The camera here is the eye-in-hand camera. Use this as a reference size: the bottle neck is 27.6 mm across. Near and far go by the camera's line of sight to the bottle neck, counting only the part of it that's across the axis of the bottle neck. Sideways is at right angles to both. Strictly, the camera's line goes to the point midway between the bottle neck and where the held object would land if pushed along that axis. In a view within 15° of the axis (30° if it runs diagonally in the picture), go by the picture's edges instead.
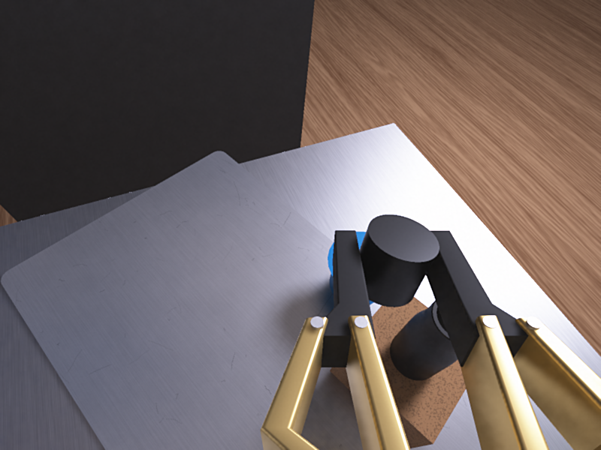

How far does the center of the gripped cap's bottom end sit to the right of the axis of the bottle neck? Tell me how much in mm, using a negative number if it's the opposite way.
-37.5

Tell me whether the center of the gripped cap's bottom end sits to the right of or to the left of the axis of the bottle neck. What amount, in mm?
Left, 37.5 mm

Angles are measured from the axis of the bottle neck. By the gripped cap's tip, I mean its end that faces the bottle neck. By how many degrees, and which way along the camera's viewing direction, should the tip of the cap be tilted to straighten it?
14.9° away from the camera

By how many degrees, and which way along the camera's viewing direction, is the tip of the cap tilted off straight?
14.9° toward the camera
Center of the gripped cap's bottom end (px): (383, 281)
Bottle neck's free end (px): (458, 317)
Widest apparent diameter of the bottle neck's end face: 58 px
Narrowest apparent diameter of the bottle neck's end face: 43 px
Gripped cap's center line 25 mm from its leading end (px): (400, 243)
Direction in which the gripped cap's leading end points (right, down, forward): [-0.16, 0.77, 0.62]
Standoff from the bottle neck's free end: 15.6 mm
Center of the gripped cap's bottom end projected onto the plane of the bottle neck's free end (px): (375, 294)
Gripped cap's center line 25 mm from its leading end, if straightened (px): (398, 255)
